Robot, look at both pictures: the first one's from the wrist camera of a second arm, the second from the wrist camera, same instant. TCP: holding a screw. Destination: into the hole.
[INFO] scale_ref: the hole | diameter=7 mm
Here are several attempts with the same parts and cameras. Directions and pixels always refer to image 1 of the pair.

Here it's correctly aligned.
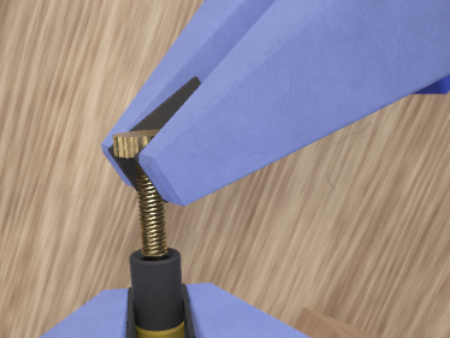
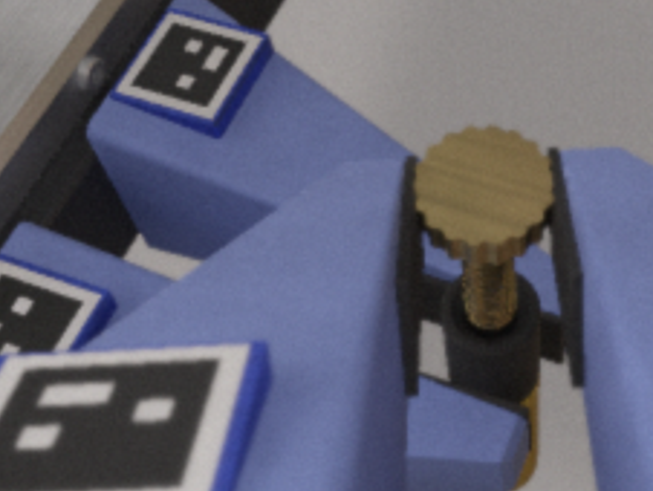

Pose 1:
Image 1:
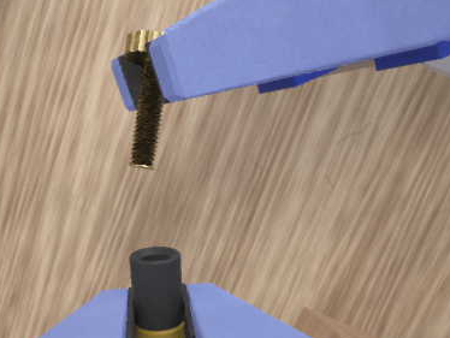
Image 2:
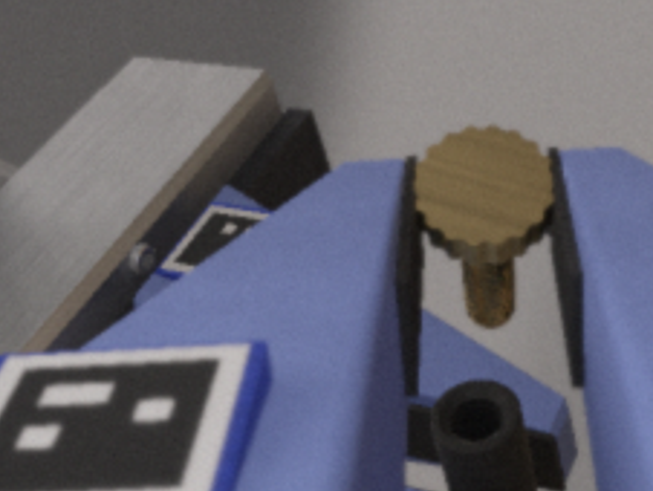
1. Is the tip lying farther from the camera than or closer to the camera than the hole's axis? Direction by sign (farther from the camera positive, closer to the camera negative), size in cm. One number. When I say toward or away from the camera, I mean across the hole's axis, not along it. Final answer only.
0.4
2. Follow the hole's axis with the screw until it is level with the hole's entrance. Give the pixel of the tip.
(147, 248)
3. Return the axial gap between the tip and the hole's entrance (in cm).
1.9

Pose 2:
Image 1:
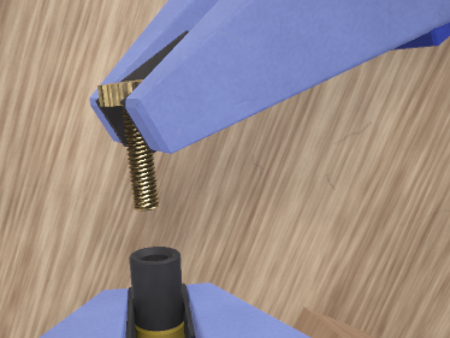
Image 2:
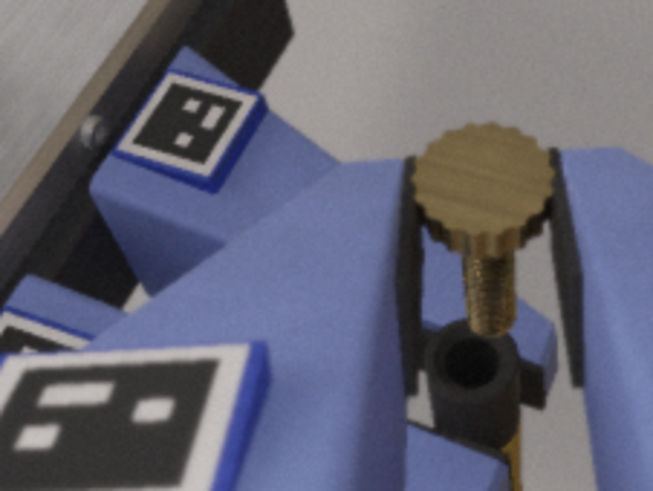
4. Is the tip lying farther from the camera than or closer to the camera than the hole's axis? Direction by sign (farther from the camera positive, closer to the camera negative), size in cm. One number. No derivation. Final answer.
0.3
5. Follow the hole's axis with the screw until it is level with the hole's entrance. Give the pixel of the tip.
(149, 251)
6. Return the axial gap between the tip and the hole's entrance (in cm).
1.0

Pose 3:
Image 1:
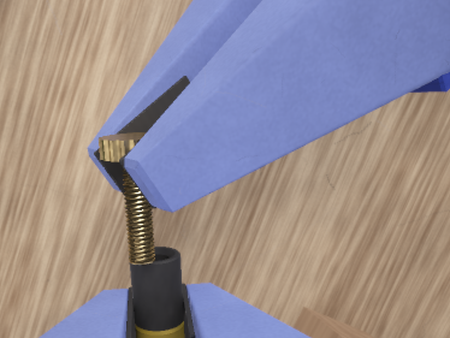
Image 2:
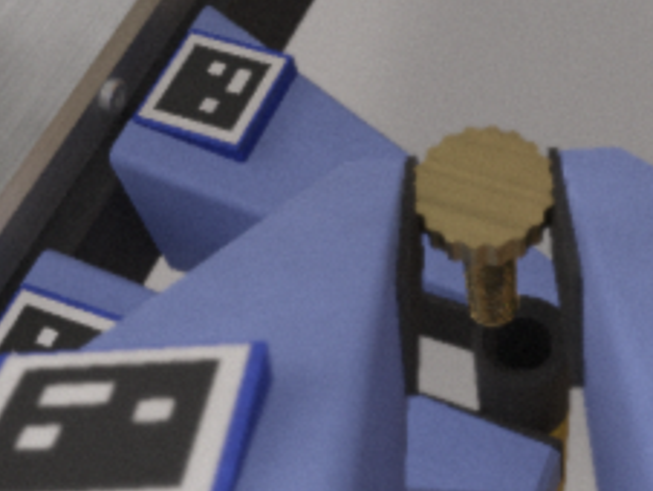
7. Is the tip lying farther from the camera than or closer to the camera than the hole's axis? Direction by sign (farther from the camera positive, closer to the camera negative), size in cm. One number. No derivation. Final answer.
-0.5
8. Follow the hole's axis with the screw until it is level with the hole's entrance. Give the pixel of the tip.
(142, 261)
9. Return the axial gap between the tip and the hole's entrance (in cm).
0.0
